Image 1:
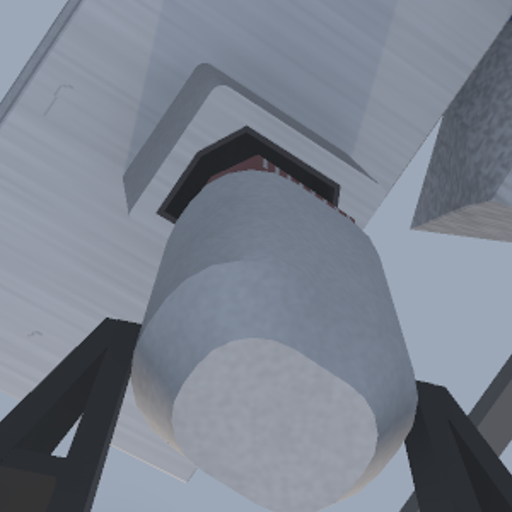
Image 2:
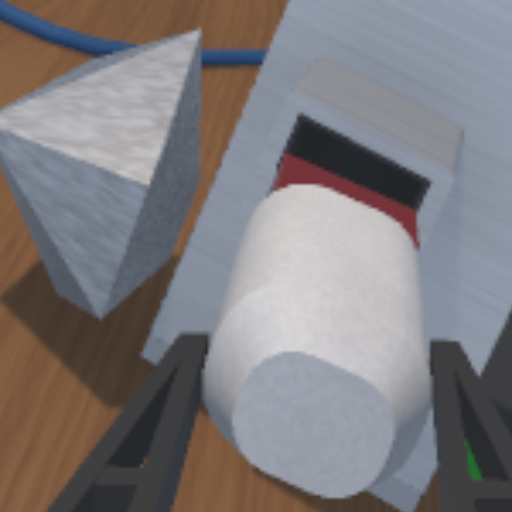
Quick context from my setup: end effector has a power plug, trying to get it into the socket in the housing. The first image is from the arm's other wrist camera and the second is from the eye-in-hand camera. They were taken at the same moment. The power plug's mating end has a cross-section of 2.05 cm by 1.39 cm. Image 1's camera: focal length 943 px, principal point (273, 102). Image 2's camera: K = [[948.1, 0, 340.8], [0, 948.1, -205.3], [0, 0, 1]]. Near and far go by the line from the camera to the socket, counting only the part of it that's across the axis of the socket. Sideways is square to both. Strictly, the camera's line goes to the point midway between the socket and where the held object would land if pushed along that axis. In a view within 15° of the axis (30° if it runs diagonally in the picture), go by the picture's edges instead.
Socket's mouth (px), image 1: (260, 205)
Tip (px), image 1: (273, 230)
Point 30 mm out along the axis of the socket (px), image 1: (314, 296)
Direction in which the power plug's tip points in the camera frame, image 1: [0.00, -0.21, 0.98]
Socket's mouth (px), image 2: (344, 191)
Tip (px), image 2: (331, 224)
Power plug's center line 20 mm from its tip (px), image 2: (324, 296)
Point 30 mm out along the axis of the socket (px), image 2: (292, 298)
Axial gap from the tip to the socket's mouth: 10 mm
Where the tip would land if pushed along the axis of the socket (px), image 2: (347, 192)
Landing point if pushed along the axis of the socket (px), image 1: (258, 204)
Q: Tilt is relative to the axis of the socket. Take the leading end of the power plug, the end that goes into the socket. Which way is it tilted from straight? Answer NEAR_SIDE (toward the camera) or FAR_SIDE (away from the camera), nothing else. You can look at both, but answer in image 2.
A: FAR_SIDE
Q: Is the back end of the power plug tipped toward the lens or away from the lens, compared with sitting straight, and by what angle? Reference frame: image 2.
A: Toward the lens, 7°
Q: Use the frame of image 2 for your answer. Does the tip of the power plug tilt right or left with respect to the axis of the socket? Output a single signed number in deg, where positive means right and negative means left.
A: -9
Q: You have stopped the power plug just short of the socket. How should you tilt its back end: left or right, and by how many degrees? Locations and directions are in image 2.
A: Left, 9°
